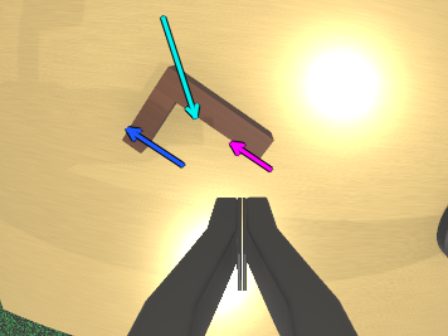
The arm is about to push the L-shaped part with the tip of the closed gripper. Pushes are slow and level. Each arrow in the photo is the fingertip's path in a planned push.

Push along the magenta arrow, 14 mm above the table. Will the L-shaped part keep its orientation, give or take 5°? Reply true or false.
true
